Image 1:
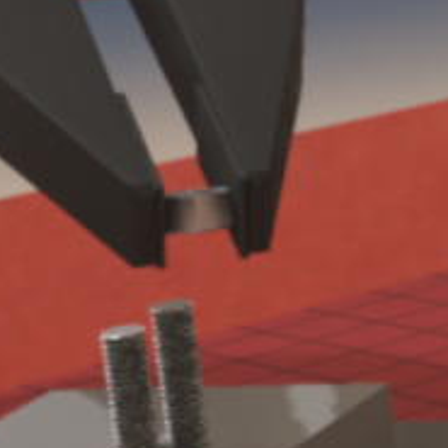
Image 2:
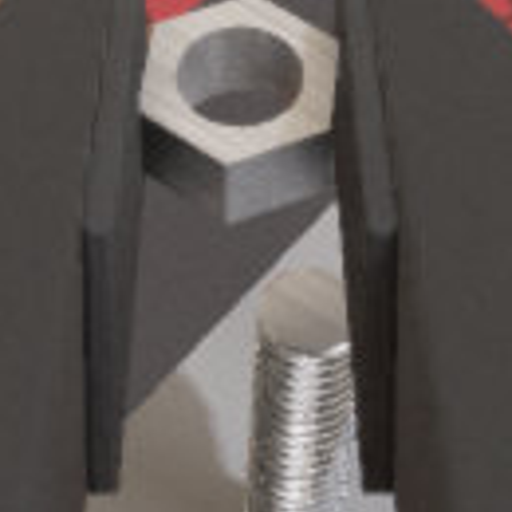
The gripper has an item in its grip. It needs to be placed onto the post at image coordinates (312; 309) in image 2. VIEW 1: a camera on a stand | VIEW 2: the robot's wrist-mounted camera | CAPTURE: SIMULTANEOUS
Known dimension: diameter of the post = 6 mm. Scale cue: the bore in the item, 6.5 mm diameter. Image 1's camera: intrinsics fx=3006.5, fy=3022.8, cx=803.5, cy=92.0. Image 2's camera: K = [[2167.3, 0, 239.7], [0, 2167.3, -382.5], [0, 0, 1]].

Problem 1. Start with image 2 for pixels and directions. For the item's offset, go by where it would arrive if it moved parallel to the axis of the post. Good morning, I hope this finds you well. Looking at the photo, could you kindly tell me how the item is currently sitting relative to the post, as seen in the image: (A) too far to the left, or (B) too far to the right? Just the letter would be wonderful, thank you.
A
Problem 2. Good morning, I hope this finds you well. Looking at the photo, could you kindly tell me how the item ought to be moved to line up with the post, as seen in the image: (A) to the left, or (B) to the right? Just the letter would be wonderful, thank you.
B
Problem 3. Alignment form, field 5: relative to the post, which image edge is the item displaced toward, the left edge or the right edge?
Left edge
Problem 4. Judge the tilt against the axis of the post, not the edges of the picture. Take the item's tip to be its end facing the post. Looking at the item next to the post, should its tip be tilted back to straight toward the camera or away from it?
Its tip should be tilted back toward the camera.
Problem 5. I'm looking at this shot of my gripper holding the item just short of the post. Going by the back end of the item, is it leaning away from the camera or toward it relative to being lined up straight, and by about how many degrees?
Toward the camera, 5°
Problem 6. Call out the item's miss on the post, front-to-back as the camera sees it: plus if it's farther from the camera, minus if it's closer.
+2.1 mm
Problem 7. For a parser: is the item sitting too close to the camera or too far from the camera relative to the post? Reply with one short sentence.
It is too far from the camera.
